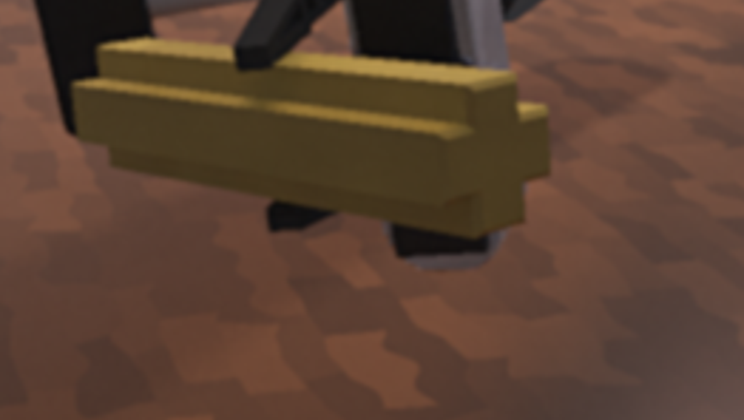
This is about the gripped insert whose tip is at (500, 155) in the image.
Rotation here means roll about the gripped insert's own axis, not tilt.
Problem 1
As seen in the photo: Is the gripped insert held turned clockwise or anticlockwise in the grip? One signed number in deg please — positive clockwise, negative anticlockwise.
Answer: 8

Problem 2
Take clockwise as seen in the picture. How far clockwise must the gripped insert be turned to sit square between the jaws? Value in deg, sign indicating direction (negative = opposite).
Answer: -8

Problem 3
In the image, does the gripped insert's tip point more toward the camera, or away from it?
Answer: Toward
